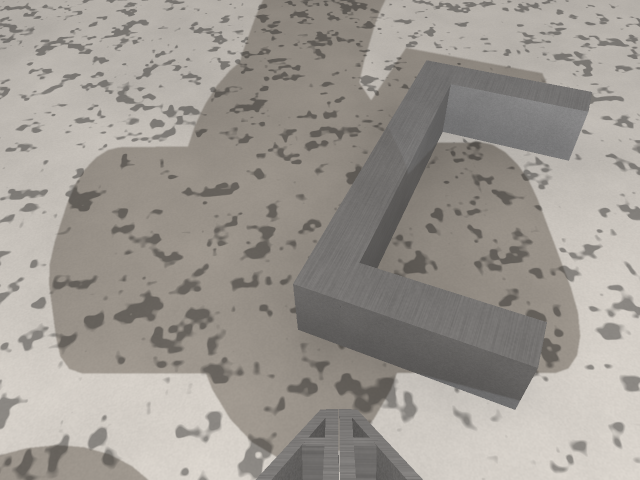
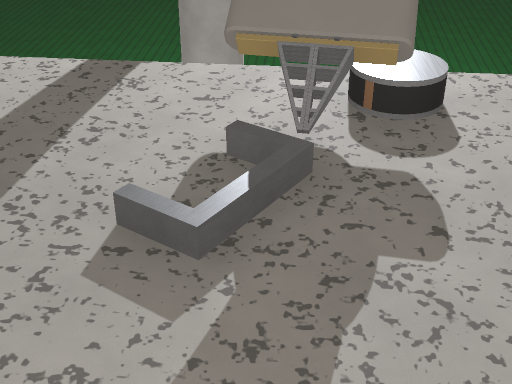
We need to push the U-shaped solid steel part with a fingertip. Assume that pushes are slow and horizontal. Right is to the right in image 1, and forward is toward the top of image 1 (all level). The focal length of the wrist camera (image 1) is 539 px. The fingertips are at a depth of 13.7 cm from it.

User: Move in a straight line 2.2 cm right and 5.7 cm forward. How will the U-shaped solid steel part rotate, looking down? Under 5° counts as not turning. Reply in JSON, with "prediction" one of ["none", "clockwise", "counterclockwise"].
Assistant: {"prediction": "none"}

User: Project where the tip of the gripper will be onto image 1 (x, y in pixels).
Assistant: (402, 247)

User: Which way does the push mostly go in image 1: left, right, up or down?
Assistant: up

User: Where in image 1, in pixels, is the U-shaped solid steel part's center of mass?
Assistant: (430, 189)

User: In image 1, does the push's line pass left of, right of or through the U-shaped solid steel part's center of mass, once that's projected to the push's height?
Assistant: Through it
